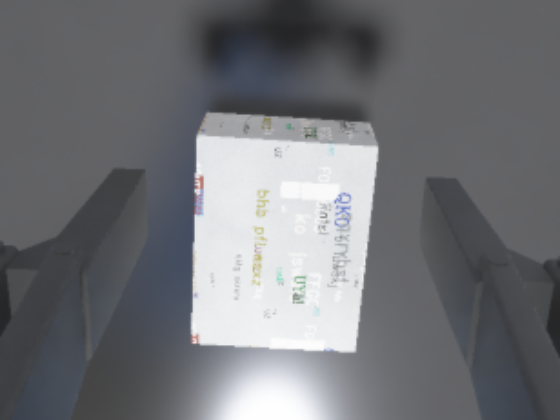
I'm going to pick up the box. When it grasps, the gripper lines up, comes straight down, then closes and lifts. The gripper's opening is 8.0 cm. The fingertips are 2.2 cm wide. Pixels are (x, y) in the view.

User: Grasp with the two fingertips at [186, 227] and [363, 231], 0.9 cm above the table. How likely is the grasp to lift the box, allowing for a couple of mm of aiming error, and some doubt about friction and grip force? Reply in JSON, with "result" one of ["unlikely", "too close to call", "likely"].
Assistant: {"result": "too close to call"}
